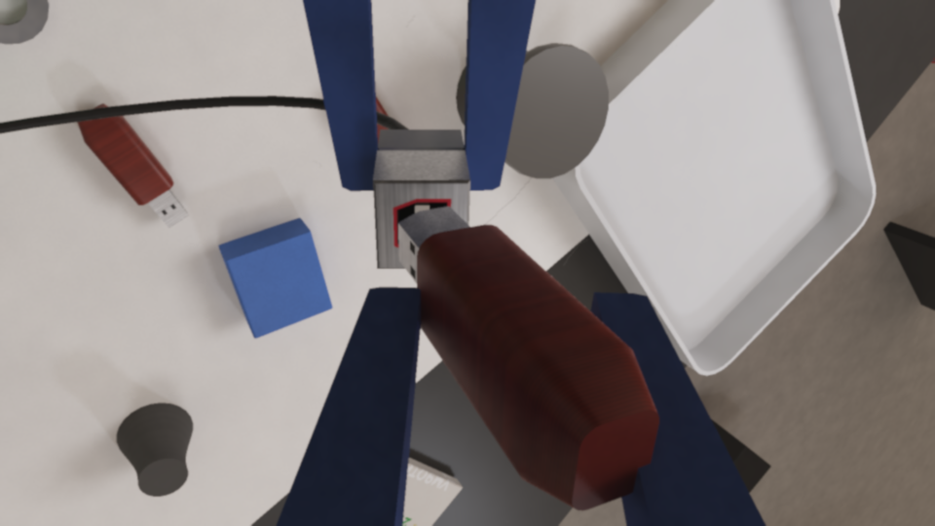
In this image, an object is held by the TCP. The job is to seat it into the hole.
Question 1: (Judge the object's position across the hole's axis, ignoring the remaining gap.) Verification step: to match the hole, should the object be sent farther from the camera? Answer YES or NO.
YES

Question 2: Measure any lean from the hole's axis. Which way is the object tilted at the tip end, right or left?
Left
